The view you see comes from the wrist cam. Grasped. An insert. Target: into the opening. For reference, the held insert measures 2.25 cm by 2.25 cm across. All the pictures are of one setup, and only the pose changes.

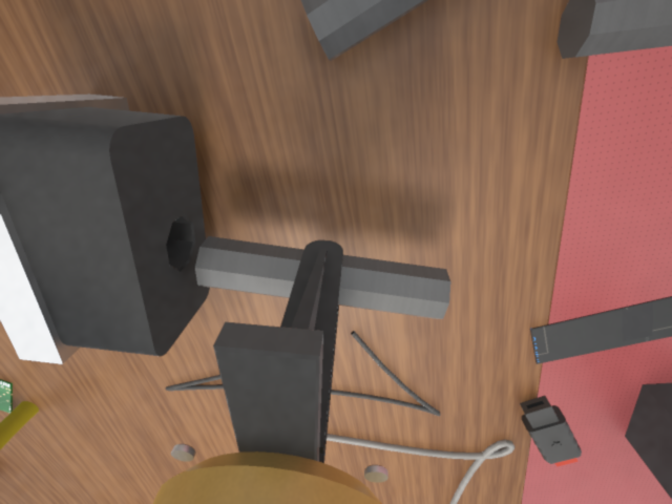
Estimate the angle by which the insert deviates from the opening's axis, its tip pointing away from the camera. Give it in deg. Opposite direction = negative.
-1
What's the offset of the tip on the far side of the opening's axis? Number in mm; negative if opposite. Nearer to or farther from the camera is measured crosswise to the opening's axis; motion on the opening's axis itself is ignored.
3.6
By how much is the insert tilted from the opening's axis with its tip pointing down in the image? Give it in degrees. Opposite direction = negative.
-2
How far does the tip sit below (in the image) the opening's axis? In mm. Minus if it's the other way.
7.3
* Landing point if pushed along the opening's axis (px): [183, 259]

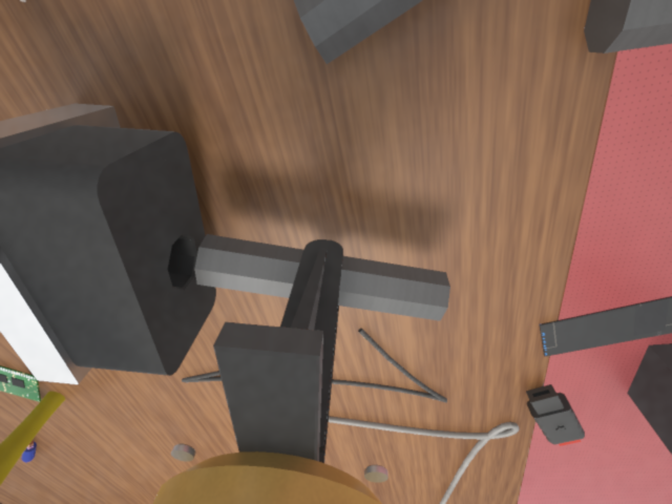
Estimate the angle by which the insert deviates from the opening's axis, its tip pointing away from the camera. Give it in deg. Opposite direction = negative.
-6
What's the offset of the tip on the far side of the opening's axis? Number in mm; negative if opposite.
2.2
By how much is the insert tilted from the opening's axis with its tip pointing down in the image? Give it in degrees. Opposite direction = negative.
-4
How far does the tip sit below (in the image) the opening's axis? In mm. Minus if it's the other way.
-1.9
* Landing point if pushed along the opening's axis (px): [186, 258]

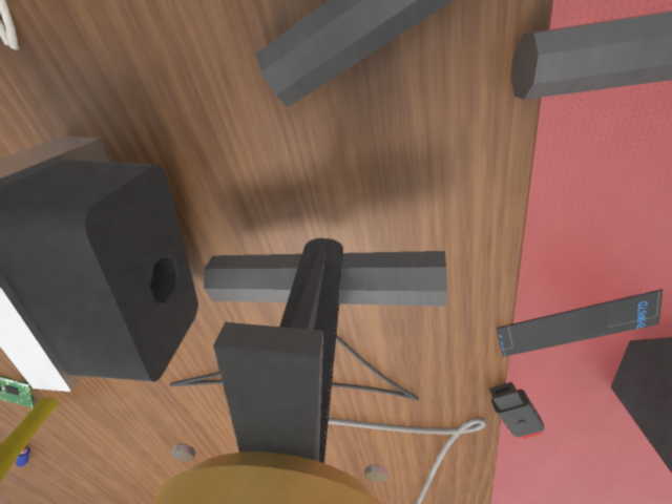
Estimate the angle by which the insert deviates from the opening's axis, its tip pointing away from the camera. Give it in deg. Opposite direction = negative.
15
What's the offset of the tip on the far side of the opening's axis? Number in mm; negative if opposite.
3.9
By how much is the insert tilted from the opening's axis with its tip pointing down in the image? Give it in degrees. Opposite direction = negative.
3
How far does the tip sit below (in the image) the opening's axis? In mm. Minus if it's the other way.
-2.6
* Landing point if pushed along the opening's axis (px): [170, 274]

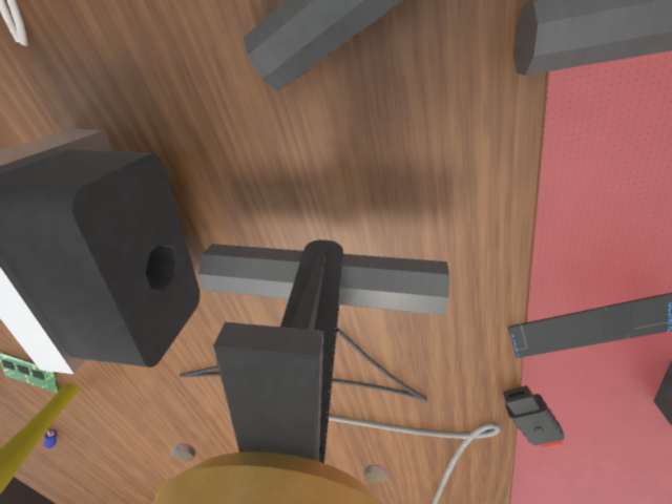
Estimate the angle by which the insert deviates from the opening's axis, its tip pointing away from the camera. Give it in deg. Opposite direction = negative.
4
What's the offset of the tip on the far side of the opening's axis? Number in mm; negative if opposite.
-1.8
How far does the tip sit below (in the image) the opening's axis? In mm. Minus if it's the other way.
-1.7
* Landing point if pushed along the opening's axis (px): [161, 263]

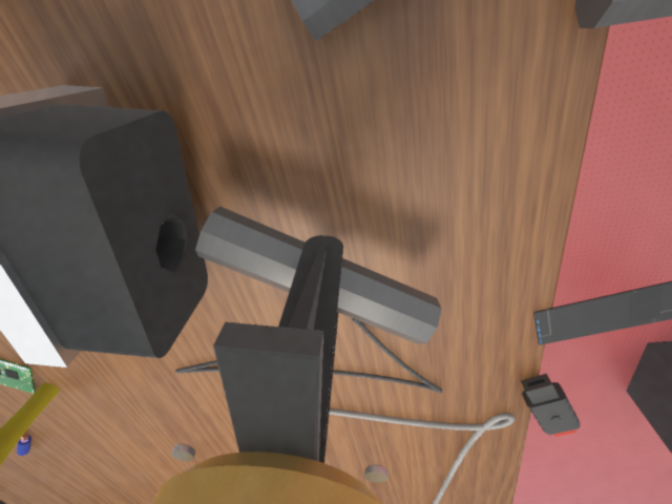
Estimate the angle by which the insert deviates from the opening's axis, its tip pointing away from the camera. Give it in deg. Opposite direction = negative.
-9
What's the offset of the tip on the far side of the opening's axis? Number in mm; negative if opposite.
0.3
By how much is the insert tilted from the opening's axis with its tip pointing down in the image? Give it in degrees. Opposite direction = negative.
-18
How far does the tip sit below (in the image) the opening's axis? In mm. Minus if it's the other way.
-7.0
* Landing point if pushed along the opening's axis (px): [174, 228]
